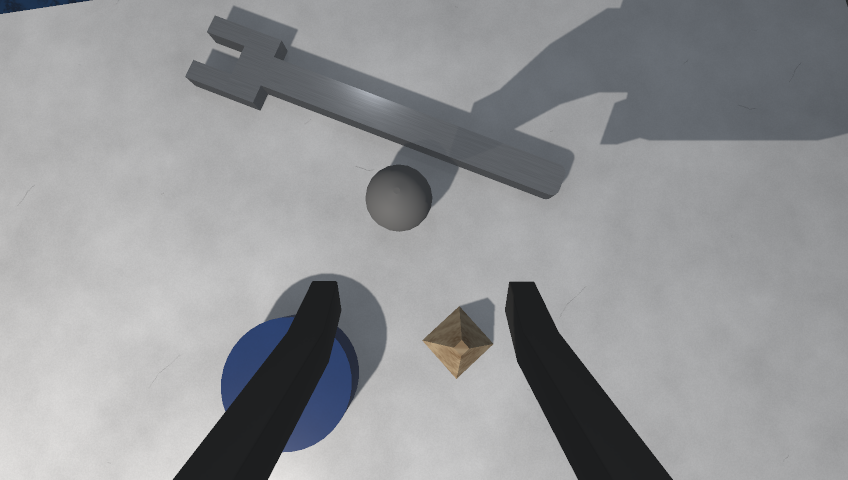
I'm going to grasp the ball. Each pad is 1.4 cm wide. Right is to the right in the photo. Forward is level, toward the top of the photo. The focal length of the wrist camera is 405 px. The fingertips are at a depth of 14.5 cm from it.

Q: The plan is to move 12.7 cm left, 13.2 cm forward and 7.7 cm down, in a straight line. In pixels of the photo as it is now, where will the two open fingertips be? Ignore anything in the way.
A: (154, 64) and (257, 64)

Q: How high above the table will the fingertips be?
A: 0.9 cm

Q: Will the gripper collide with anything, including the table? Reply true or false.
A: true

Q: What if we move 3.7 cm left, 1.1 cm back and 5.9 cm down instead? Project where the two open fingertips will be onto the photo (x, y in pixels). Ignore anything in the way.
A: (288, 316) and (408, 316)
